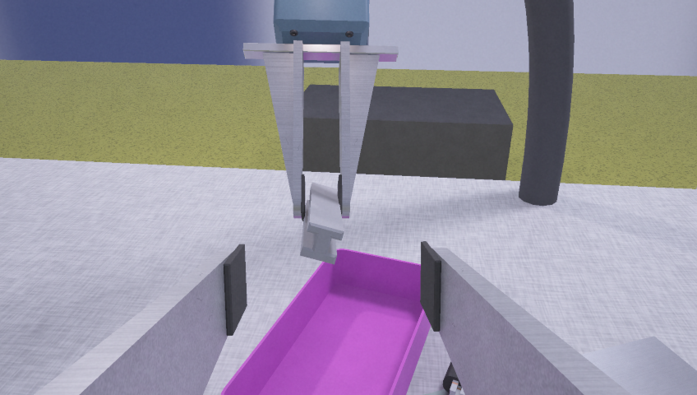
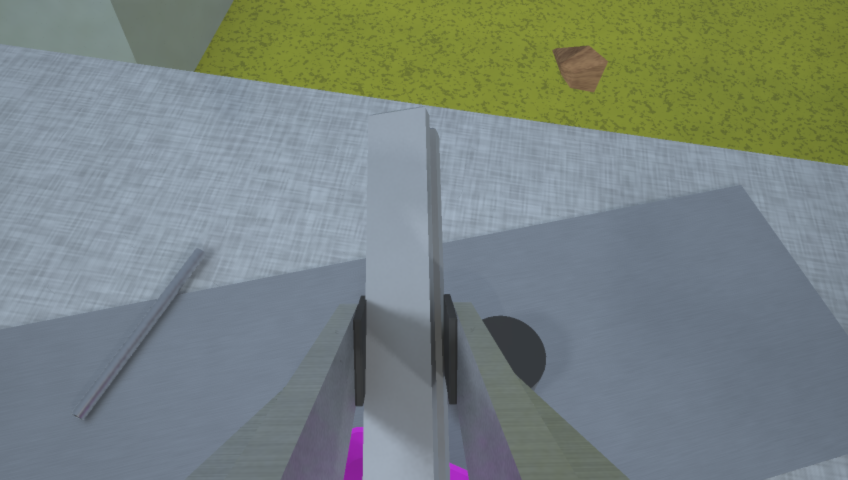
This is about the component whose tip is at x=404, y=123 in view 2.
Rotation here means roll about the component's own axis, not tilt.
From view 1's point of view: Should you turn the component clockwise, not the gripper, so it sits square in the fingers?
no
